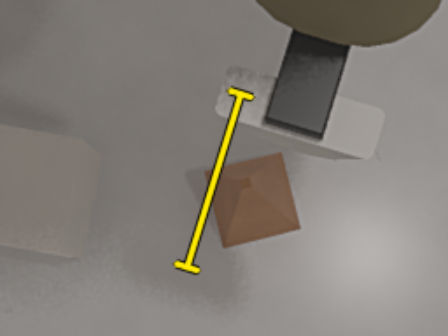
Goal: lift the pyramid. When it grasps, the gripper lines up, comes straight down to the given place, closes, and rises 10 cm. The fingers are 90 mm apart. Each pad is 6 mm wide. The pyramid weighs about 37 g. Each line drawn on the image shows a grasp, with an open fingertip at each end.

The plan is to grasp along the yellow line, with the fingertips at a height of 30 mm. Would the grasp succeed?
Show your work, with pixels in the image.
Open fingertips: (187, 267) and (240, 94)
Way in: clear.
The fingers overlap it by 2 mm from their tips.
They meet a corner or a slope.
That's too steep for friction to hold.
Answer: No.
